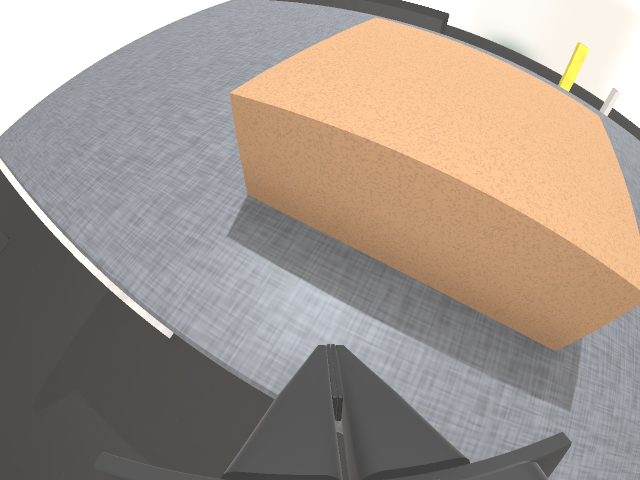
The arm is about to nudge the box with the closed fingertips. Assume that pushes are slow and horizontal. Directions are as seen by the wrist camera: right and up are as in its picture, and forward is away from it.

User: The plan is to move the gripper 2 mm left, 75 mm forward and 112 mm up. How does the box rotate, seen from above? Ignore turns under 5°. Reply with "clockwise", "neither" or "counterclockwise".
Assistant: clockwise
